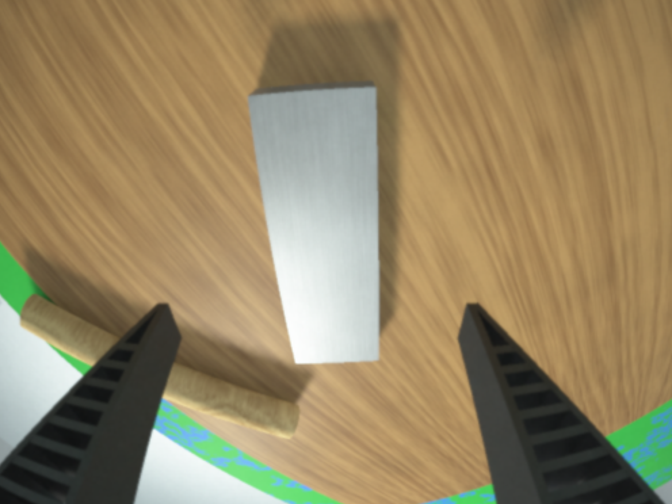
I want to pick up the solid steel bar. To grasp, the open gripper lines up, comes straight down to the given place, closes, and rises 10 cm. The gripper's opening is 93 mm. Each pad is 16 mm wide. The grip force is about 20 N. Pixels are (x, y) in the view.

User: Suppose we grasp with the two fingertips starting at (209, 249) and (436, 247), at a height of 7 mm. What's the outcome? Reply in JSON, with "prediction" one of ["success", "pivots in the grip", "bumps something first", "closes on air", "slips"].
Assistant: {"prediction": "success"}
